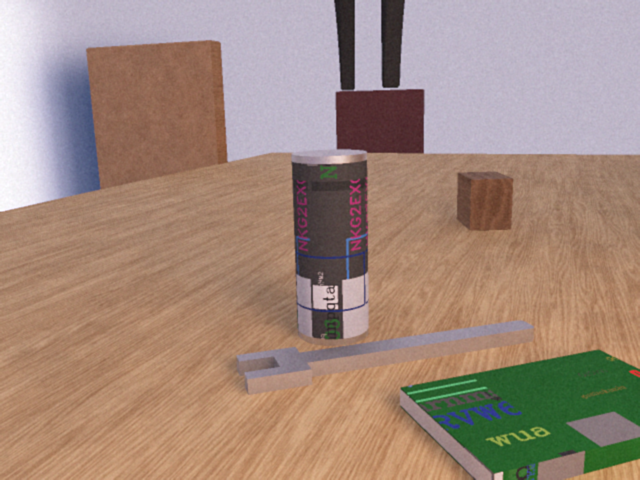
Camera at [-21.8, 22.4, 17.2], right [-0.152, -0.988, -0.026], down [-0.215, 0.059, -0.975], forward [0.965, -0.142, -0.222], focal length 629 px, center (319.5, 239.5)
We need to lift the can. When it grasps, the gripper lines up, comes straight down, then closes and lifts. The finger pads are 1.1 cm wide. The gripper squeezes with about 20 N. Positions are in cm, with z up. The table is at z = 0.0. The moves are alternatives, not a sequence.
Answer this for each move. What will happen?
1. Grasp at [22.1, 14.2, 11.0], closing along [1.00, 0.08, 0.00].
It's held firmly, and lifts cleanly.
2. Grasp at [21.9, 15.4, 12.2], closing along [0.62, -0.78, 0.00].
It's held firmly, and lifts cleanly.
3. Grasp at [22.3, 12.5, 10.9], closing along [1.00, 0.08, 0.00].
It slips out as the fingers close.
